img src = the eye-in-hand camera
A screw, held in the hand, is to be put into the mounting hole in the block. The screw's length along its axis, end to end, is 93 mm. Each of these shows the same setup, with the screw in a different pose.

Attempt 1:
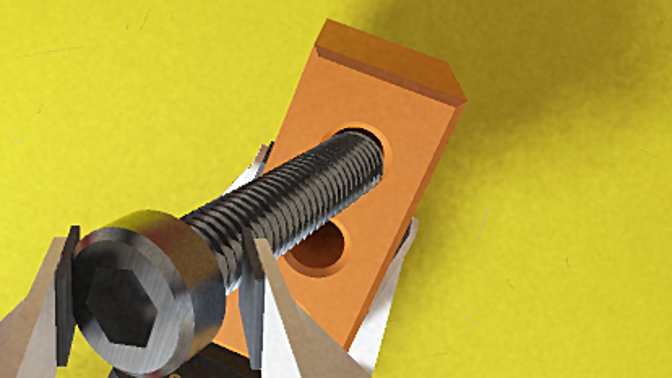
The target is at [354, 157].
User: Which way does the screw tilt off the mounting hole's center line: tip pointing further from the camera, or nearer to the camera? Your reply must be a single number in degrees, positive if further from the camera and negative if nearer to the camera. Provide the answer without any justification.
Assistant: -1
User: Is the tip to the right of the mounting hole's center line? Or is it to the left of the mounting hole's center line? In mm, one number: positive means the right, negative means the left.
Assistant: +0.2
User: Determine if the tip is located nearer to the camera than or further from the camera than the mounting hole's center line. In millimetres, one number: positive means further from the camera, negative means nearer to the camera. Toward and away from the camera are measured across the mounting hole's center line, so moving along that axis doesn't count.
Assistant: -6.9
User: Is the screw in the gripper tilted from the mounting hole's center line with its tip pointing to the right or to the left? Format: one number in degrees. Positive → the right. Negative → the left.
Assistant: +21
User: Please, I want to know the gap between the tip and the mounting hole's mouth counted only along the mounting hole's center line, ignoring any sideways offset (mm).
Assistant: 28.1

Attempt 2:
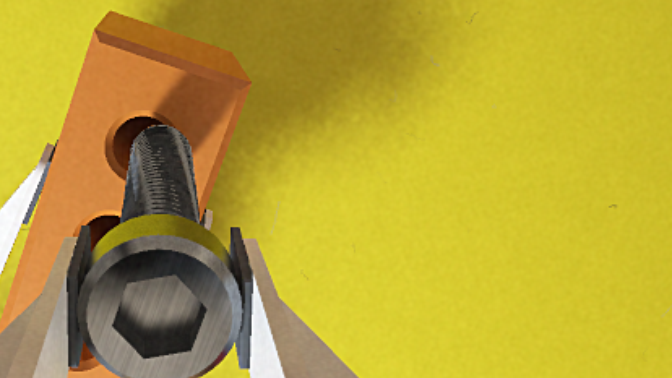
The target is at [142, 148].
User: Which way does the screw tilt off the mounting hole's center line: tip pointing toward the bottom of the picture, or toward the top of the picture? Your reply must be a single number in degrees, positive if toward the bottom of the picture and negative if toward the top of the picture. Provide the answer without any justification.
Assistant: -1
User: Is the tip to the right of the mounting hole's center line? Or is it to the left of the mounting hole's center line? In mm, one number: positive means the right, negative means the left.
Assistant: +4.8
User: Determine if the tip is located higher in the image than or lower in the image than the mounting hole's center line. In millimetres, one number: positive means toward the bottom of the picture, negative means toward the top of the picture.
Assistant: +0.5
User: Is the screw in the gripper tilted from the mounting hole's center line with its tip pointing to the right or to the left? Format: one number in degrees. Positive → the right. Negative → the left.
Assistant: 0
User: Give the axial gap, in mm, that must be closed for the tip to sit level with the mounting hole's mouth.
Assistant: Can't tell exactly when looking along the axis: about 0 to 14 mm. A side view would settle it.

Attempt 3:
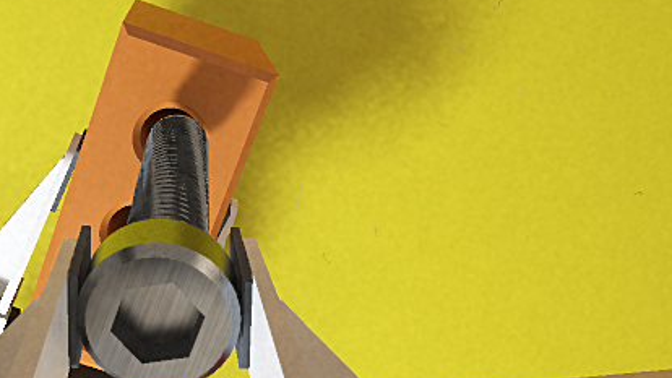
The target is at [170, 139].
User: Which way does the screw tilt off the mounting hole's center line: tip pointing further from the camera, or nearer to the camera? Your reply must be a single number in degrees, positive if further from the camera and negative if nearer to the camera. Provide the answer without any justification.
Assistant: -1
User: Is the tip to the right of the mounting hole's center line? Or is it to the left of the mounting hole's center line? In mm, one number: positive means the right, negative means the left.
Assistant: +2.0
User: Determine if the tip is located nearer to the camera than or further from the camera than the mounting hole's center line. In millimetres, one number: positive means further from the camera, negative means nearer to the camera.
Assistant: -0.9
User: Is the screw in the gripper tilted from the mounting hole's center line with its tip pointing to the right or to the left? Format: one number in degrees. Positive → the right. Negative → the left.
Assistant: +1
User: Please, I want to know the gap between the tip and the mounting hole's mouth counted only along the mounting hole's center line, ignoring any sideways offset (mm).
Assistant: 6.1

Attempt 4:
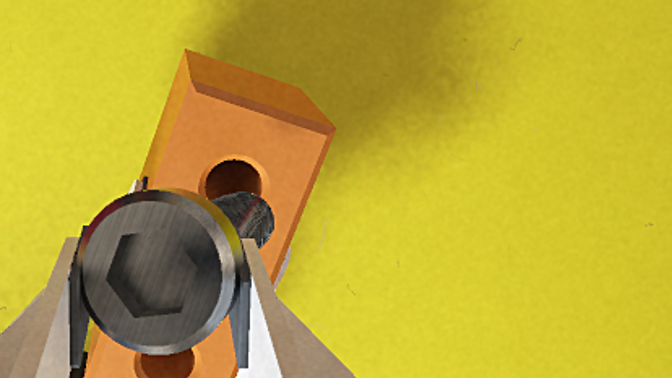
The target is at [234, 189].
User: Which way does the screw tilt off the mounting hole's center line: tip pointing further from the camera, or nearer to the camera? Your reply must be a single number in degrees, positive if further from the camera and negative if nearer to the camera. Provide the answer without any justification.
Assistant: +18
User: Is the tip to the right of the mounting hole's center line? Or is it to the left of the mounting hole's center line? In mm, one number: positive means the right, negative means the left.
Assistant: +0.4
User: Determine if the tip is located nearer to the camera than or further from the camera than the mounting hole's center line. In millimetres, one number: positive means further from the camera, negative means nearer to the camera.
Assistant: +2.8
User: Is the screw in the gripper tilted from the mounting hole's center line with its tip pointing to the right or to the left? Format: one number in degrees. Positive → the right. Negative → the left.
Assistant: +10
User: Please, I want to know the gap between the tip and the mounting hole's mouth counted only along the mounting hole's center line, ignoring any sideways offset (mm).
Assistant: 19.3

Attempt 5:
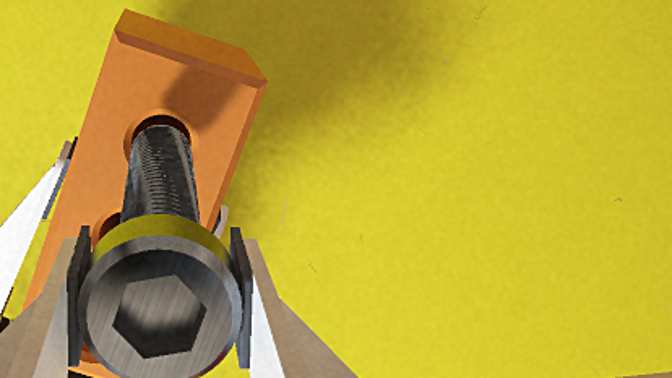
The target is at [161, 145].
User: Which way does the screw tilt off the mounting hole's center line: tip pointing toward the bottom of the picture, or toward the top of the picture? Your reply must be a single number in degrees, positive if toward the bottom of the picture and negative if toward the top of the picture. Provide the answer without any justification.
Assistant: 0
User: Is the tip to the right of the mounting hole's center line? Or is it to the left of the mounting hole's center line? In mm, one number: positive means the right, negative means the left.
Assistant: 0.0
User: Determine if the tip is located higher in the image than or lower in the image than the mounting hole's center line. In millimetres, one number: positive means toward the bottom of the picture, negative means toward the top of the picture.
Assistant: 0.0
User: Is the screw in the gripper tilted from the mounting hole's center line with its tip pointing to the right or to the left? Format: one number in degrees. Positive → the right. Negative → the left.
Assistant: 0
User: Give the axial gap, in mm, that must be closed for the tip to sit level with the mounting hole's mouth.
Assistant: Can't tell exactly when looking along the axis: about 0 to 19 mm. A side view would settle it.

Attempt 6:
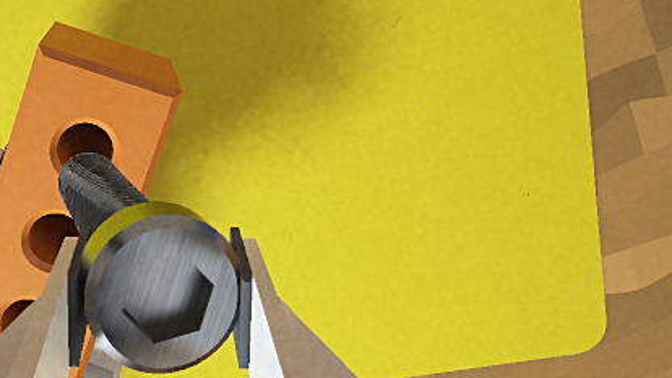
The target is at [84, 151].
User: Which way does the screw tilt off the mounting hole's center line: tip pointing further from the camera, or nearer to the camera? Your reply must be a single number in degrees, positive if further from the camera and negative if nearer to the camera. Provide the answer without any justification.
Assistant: +7
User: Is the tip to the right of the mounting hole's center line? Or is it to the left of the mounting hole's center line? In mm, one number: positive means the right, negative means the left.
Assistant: +2.0
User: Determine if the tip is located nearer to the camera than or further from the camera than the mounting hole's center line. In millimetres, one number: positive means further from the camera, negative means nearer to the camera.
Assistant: +1.2
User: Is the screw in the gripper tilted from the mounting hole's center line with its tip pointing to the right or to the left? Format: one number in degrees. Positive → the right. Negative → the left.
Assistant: -9
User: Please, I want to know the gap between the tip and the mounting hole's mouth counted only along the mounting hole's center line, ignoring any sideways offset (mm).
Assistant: 24.1

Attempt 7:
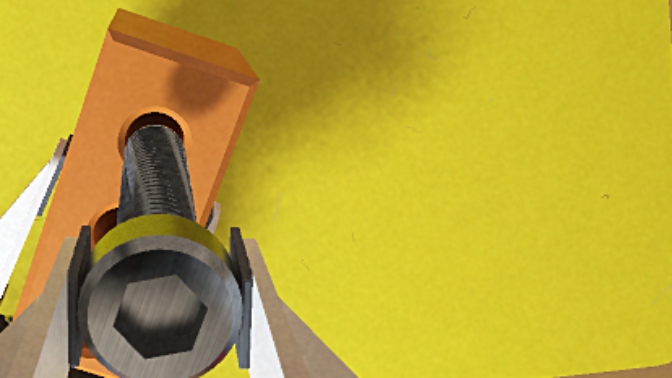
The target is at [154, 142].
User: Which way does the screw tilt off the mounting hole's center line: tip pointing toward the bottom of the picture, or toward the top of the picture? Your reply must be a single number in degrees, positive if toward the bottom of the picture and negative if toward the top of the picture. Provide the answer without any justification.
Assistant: 0
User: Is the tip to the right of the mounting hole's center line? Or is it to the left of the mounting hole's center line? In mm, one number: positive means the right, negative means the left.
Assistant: 0.0
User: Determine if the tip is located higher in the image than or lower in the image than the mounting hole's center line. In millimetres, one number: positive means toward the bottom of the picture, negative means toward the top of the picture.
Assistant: -0.1
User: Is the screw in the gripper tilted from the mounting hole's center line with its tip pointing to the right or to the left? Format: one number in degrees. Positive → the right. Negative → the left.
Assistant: -1
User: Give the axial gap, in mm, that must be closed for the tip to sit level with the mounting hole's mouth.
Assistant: Can't tell exactly when looking along the axis: about 0 to 22 mm. A side view would settle it.

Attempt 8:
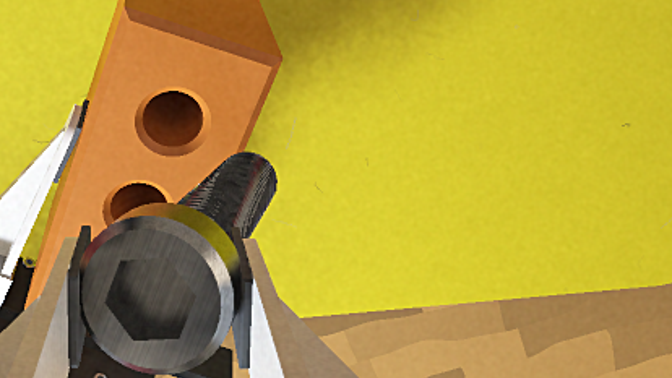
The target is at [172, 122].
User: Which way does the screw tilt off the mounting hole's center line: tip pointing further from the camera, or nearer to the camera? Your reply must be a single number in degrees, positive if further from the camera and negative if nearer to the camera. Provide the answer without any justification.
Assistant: +18
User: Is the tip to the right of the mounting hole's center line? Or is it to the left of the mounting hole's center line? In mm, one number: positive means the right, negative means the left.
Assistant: +17.6
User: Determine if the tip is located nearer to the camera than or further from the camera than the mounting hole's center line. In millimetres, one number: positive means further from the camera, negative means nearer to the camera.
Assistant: +14.0
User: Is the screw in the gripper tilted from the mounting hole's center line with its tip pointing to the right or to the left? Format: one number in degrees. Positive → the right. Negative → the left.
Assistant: +13
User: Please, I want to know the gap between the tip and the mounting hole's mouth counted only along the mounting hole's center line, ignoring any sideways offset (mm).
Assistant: 11.0
